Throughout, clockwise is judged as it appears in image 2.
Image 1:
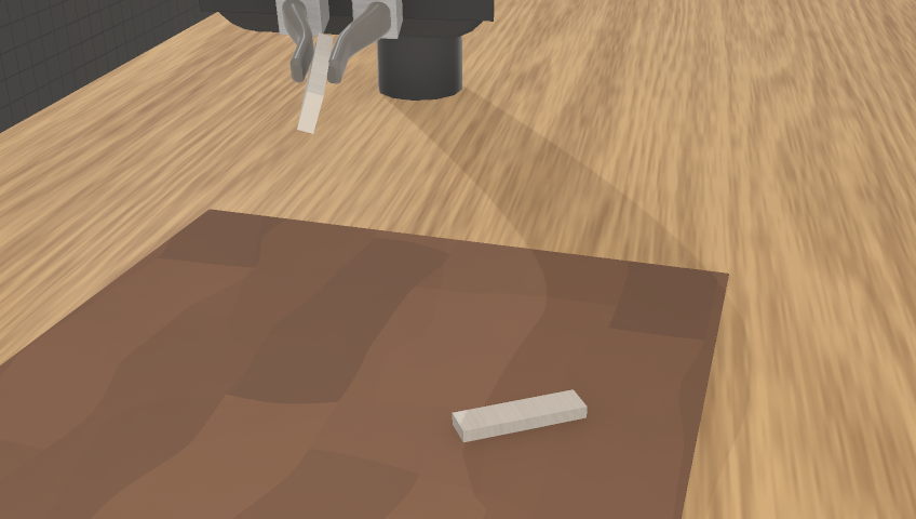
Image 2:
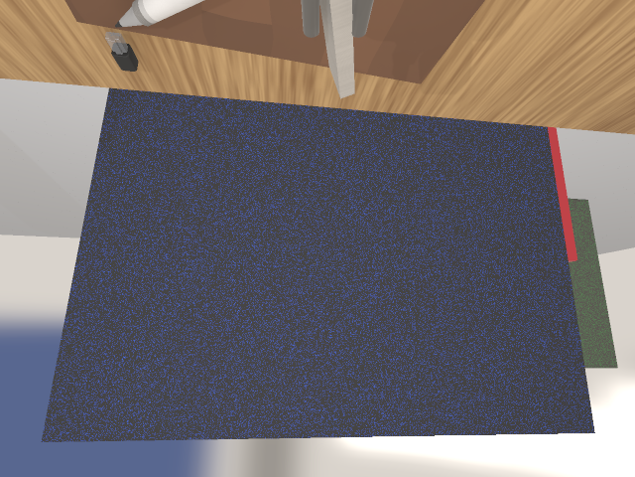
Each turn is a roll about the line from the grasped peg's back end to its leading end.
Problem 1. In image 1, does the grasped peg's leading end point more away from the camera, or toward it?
Toward
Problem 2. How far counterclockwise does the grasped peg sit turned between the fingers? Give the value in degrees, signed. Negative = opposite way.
17
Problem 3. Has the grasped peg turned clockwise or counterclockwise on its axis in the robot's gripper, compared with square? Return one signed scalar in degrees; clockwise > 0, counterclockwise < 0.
-17
